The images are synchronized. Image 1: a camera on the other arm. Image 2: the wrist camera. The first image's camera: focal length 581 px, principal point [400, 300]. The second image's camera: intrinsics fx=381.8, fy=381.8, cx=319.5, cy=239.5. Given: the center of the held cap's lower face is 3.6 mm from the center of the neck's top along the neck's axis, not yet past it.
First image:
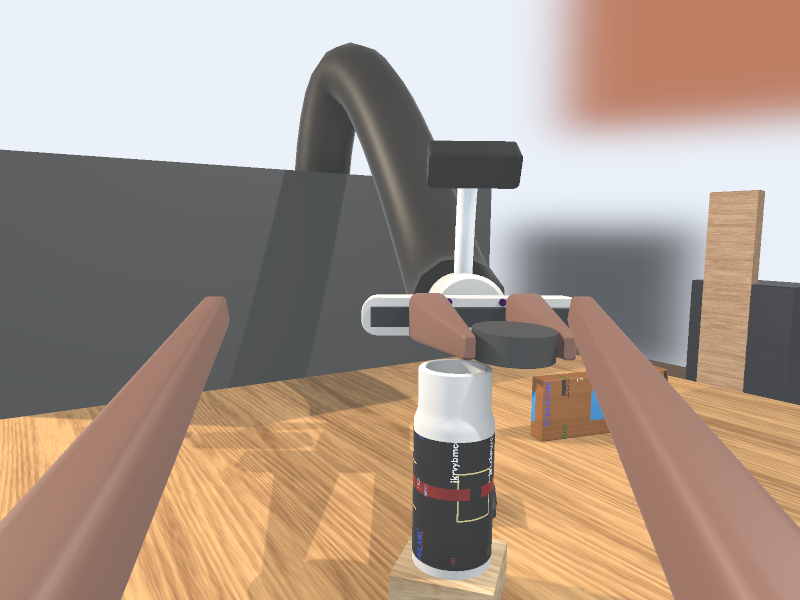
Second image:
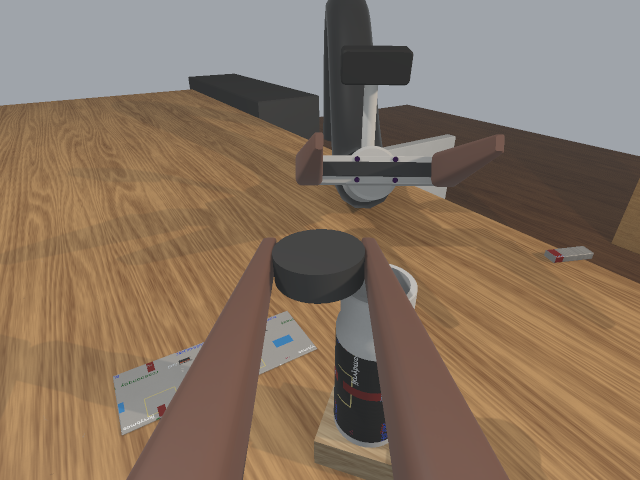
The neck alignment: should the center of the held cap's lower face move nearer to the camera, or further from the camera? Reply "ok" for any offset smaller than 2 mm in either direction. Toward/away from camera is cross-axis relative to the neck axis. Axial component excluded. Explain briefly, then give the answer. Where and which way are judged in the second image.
The second image: leading end at [319, 276], neck at [379, 282]
The first image: leading end at [512, 357], neck at [455, 366]
Let g be the gap along the axis, d the offset away from the second image's camera, and s the offset to the right in the second image
s ≈ -24.3 mm
In the second image it looks -0.5 mm out along the axis: 0.81 g + 0.58 d + 0.05 s = -0.5
In the first image it looks 4.4 mm out along the axis: 0.97 g - 0.23 d = 4.4
Solving: g = 3.6 mm, d = -3.8 mm
Final answer: Further

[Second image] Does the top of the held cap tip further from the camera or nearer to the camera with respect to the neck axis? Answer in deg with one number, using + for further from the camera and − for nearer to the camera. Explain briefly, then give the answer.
If it were straight, the held cap would be seen about 55° from end-on
It's seen about 57° from end-on
Its top leans 57 - 55 = 2° further from the camera, so its leading end points nearer to the camera
Final answer: 2

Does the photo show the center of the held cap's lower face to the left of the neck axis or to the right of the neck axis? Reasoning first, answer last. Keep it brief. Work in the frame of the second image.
Leading end at [319, 276], neck at [379, 282]
Gap along the axis ≈ 3.6 mm
Pushed straight on, it lands at [319, 284]
Its miss has a component of 59.5 px to the left
Scale that way ≈ 2.45 px/mm
Offset = 59.5 / 2.45 = 24.3 mm
Final answer: Left
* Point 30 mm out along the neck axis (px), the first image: [456, 296]
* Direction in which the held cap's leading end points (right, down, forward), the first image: [-0.04, 0.99, 0.15]
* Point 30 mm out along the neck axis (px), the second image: [385, 216]
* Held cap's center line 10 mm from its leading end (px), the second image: [318, 255]
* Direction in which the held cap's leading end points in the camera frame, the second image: [0.03, 0.88, 0.47]
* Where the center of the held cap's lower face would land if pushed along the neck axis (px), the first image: [512, 366]

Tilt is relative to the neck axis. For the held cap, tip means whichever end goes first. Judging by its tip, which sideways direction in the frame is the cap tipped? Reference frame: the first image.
Left

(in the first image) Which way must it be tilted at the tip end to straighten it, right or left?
right
